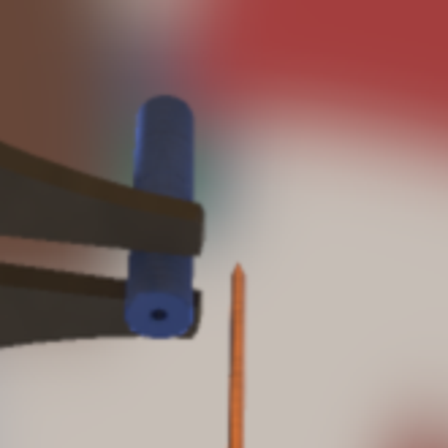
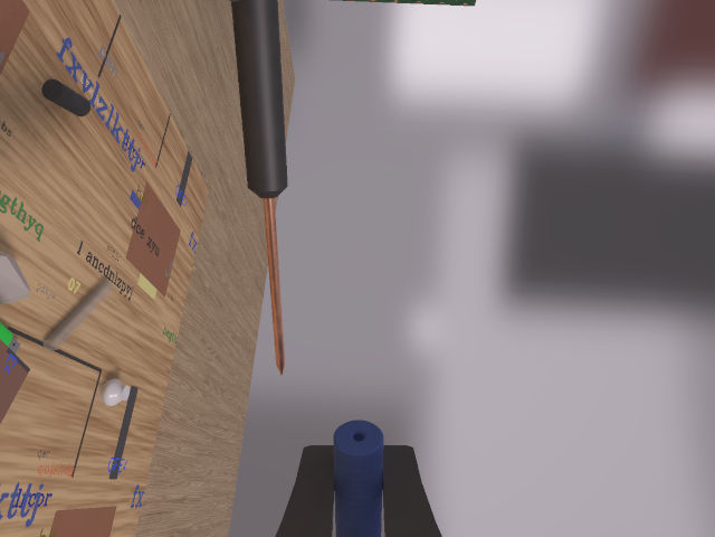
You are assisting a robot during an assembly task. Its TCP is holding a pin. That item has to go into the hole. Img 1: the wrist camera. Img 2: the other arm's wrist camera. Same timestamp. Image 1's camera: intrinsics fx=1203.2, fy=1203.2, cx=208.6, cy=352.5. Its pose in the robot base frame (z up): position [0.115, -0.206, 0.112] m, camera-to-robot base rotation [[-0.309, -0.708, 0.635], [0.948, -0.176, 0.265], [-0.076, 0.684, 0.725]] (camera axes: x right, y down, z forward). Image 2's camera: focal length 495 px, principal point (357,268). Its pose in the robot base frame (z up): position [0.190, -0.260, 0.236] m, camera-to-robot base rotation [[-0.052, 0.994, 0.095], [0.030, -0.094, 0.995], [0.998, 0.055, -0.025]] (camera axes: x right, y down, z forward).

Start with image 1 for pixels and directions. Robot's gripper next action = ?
Move the pin 11.0 mm to the left and 16.1 mm further from the camera. Then guide it straight in.
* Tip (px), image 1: (238,262)
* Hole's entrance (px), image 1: (158,316)
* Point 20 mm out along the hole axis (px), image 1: (155,418)
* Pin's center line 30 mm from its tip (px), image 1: (236,433)
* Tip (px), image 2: (281,374)
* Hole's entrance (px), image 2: (358,435)
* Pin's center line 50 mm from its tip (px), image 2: (264,133)
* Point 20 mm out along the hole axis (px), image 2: (358,349)
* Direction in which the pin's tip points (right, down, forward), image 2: [-0.01, 0.91, 0.42]
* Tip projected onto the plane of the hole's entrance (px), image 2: (283,401)
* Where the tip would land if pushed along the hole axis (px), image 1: (237,229)
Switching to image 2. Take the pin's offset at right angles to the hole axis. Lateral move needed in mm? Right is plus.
15.2 mm
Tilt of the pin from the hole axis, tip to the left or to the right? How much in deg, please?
0°
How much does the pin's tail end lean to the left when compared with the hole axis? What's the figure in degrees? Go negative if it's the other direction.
0
